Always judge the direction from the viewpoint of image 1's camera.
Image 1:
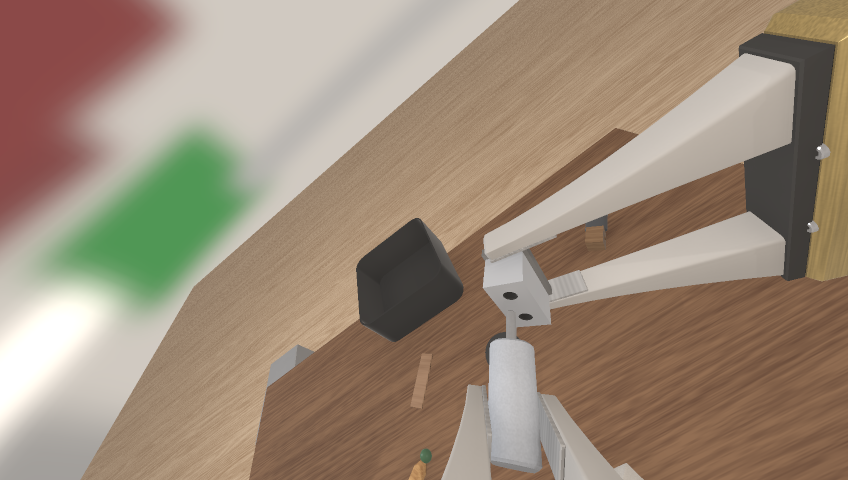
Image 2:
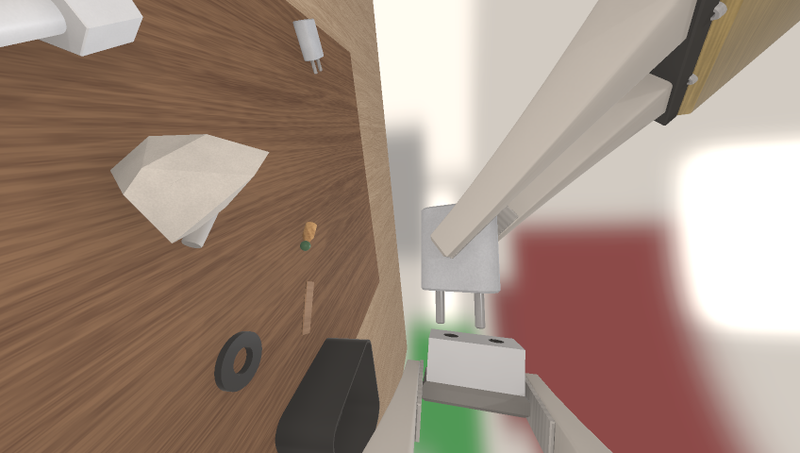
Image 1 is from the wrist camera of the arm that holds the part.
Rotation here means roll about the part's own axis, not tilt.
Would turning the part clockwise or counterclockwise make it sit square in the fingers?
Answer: clockwise
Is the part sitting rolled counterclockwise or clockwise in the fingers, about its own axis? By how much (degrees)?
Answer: 8.3° counterclockwise
